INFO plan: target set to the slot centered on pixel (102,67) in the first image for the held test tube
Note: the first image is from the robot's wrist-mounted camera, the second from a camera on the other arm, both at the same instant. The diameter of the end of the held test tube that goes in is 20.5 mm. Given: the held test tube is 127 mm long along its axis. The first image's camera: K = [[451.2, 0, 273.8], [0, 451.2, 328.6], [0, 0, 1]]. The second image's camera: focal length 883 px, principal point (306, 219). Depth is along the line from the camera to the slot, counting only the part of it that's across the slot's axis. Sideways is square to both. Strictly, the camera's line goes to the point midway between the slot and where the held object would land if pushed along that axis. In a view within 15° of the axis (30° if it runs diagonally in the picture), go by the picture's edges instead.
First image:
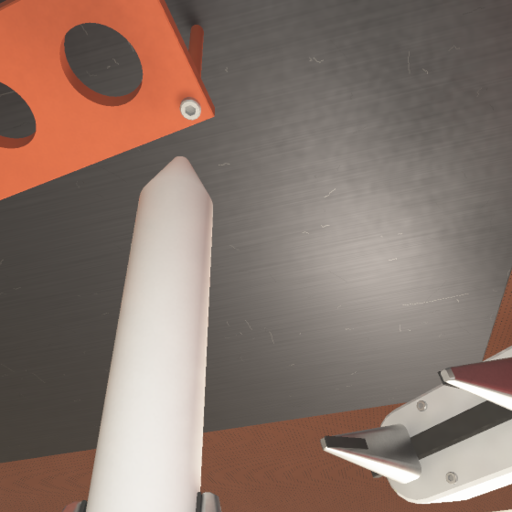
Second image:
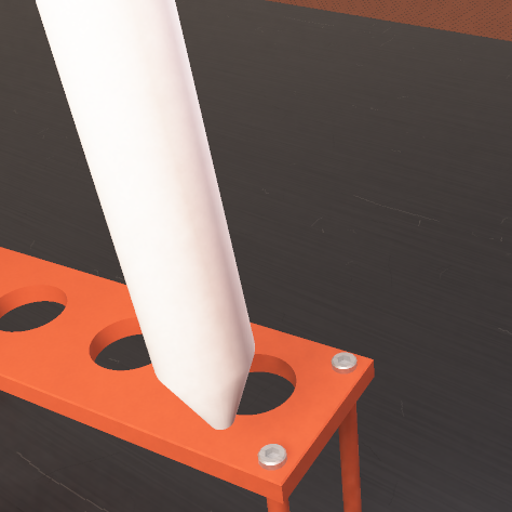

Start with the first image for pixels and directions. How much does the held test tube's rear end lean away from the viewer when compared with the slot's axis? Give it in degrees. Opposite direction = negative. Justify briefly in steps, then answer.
Tip at (181, 163)
50 mm back along its center line: (167, 296)
If it were straight, that would be at (169, 285)
The difference has a component of 11.8 px away from the viewer
At about 2.75 px/mm, that's 11.8 / 2.75 = 4.3 mm
Its rear end leans asin(4.3 / 50) = 5° that way, so its tip points toward the viewer
=> 5
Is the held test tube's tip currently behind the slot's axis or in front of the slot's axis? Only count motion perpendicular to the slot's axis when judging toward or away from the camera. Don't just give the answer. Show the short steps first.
The first image: tip at (181, 163), slot at (102, 67)
The second image: tip at (222, 420), slot at (251, 383)
Let g be the gap along the axis, d the offset away from the first image's camera, and s the offset to the right in the first image
s ≈ 26.6 mm
In the first image it looks 12.9 mm out along the axis: 0.46 g + 0.87 d - 0.17 s = 12.9
In the second image it looks -6.8 mm out along the axis: 0.76 g - 0.11 d - 0.64 s = -6.8
Solving: g = 15.2 mm, d = 12.0 mm
=> behind
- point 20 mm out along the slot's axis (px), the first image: (89, 102)
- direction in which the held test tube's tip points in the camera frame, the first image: [-0.04, -0.85, 0.53]
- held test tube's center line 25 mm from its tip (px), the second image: (197, 329)
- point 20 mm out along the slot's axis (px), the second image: (243, 318)
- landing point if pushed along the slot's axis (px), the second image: (230, 472)
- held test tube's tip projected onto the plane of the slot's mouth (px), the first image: (183, 135)
